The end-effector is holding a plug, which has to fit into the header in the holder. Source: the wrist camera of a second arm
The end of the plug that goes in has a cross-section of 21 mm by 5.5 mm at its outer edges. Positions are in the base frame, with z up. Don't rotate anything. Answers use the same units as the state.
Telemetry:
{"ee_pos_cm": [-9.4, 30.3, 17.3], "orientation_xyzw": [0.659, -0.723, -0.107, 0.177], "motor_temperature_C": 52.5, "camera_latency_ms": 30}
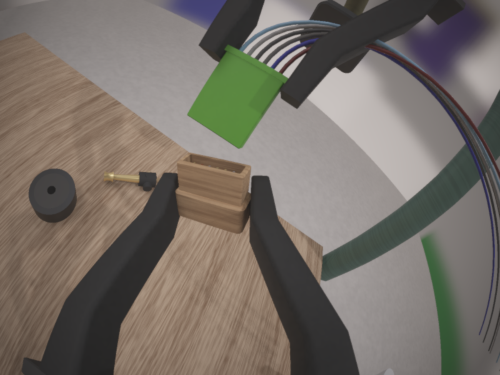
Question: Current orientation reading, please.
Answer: [0.659, -0.723, -0.107, 0.177]

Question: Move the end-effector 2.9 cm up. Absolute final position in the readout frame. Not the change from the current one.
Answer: [-9.4, 30.3, 20.2]
